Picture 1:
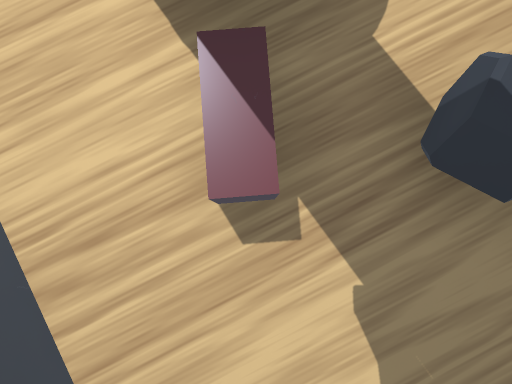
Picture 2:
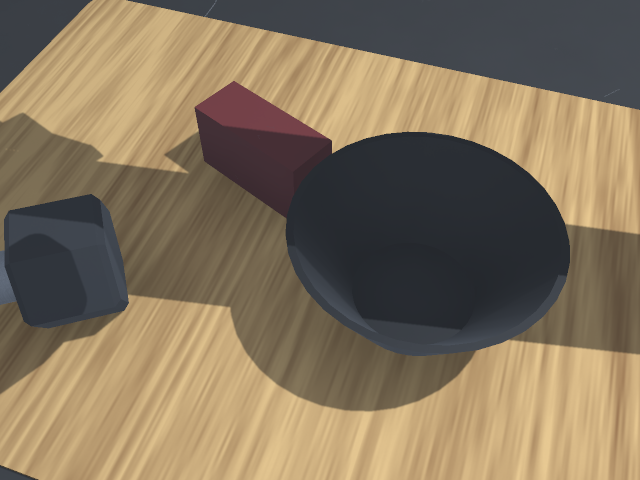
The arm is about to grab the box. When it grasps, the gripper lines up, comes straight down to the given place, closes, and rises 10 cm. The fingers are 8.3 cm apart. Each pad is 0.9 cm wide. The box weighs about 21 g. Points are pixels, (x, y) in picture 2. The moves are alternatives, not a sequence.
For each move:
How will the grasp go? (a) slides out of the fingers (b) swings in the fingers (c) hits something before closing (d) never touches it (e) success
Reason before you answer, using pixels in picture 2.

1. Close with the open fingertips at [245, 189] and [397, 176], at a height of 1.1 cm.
Way in: clear.
The fingers overlap it by 3.0 cm from their tips.
They meet a corner or a slope.
That's too steep for friction to hold.
Answer: a

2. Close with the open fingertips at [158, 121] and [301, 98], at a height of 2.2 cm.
Way in: clear.
The fingers overlap it by 1.8 cm from their tips.
They meet a corner or a slope.
That's too steep for friction to hold.
Answer: a

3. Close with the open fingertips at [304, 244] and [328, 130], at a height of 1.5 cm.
Way in: a finger hits the bowl at [296, 193].
Answer: c

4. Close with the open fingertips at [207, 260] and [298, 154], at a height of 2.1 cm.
Way in: a finger hits the box at [289, 122].
Answer: c

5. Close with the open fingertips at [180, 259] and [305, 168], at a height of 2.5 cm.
Way in: a finger hits the box at [299, 141].
Answer: c

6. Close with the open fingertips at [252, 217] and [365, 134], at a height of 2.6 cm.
Way in: clear.
The fingers overlap it by 1.5 cm from their tips.
Width at the pads: 2.9 cm
Once gripped, the pads press on it head-on.
Weight: about 21 g
Center of mass: [264, 151], 3.4 cm horizontally from the middle of where it's gripped
The pads can hold that.
Answer: e

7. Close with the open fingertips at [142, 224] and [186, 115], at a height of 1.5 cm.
Way in: clear.
Between the pads: nothing. They close 0.9 cm to the side of it.
Answer: d
